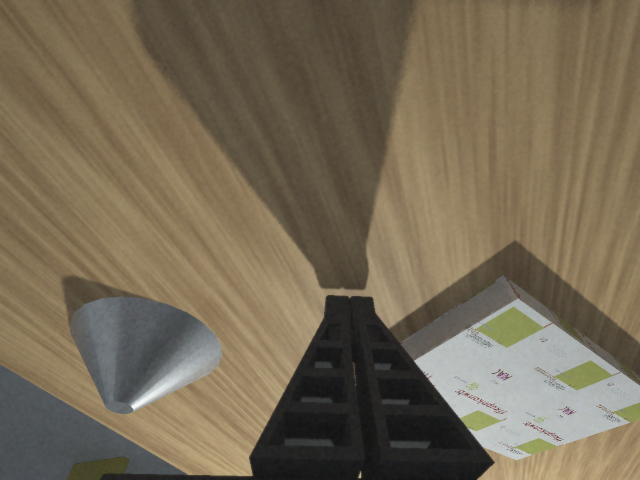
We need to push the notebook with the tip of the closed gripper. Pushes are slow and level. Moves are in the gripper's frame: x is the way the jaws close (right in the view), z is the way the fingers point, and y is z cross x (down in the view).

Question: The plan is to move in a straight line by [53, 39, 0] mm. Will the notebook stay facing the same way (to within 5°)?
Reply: Yes.
